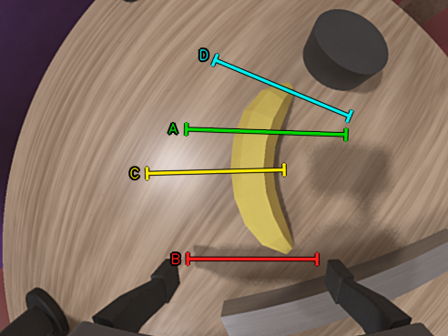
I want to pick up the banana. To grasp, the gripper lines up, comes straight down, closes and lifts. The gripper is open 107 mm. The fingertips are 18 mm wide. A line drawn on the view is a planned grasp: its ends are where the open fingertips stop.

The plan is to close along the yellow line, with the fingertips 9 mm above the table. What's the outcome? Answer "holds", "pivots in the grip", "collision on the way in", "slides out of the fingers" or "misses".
holds
